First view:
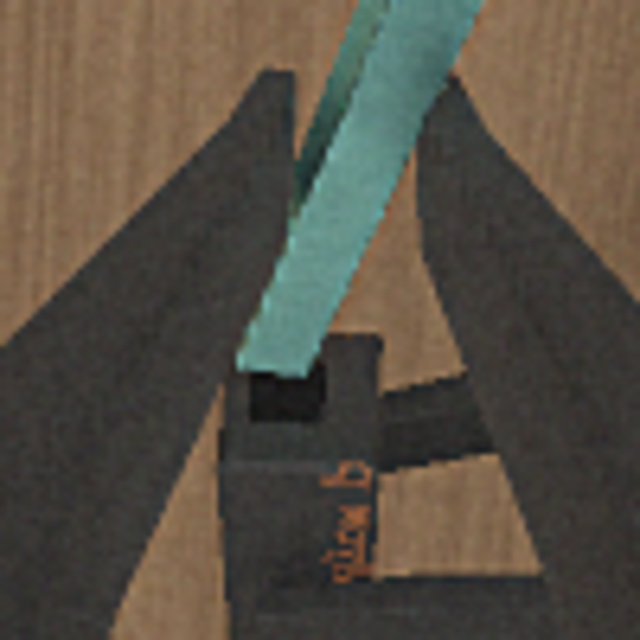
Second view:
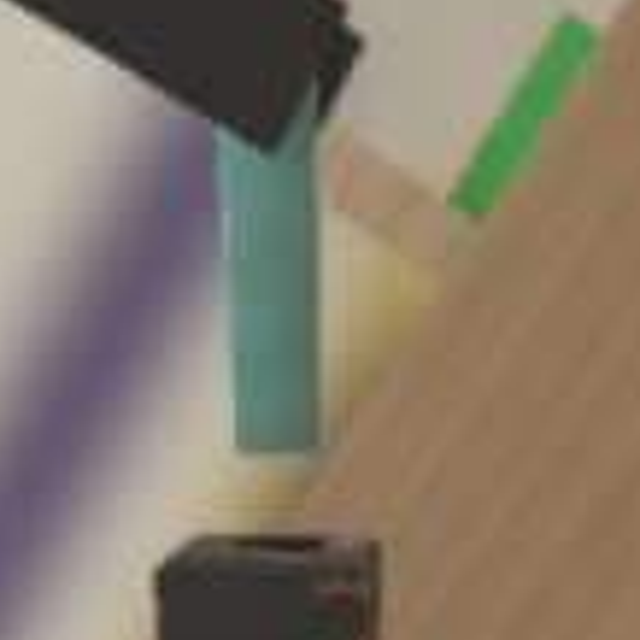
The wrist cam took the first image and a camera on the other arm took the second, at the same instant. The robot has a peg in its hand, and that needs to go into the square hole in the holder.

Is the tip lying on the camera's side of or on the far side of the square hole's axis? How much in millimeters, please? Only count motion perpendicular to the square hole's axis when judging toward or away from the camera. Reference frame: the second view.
Far side, 2.0 mm

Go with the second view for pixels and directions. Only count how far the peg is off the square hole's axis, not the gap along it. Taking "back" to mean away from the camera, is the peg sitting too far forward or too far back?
too far back

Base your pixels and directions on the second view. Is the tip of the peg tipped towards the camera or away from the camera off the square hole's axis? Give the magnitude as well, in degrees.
Away, 15.5°

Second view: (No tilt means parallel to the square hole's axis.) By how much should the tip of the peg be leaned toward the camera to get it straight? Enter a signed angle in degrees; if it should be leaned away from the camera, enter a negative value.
15.5°

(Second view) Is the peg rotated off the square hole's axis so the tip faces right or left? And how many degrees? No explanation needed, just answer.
Right, 1.6°

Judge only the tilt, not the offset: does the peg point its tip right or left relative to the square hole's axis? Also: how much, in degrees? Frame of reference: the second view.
Right, 1.6°
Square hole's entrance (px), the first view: (287,391)
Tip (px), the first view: (270,343)
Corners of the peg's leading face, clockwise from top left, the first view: (234,308), (304,318), (307,377), (235,368)
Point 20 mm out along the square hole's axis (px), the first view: (285,293)
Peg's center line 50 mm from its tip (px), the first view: (397,52)
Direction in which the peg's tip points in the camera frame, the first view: [-0.27, 0.62, 0.74]
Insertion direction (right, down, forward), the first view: [-0.01, 0.64, 0.76]
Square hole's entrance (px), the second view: (279,544)
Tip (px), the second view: (278,439)
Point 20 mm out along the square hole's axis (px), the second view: (279,348)
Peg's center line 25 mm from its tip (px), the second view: (270,188)
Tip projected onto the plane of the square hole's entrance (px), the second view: (278,541)
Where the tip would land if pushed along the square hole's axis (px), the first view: (272,394)

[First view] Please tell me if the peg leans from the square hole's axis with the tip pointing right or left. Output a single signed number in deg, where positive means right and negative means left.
-15.6

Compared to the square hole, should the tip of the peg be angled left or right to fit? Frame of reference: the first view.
Right.
